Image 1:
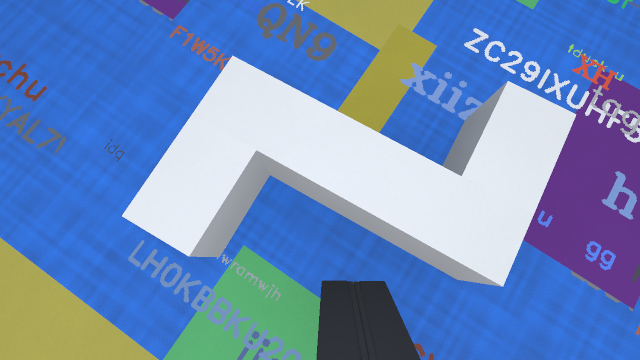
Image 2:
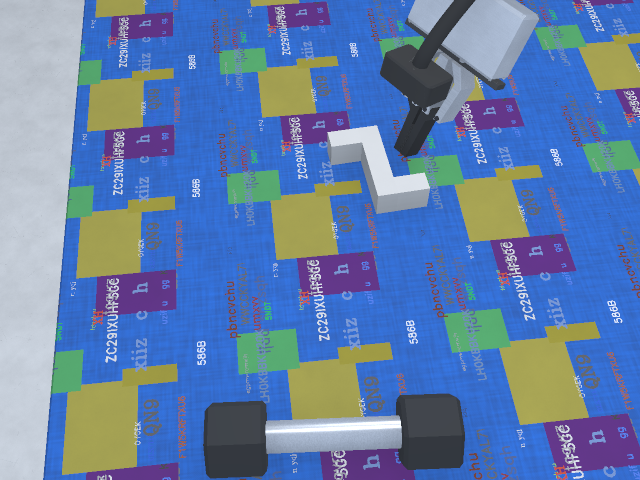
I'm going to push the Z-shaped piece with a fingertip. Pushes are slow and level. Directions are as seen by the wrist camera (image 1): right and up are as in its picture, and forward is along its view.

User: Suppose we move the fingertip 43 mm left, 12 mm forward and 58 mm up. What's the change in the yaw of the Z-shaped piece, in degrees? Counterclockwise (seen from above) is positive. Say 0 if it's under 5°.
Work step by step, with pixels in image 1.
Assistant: The push goes from (352, 314) to (204, 106).
In image 1, it goes mostly up.
The center of mass is at (352, 175).
The push's line passes left of the center of mass.
Pushing up, left of the center of mass, turns it clockwise.
Answer: -30

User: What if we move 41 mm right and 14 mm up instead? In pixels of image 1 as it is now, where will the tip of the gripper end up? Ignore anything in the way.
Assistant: (507, 260)

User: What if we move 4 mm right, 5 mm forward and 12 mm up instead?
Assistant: (366, 263)

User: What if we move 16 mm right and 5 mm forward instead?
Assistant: (409, 307)

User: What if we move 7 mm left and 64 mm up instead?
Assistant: (325, 74)

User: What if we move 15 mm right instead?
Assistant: (409, 314)
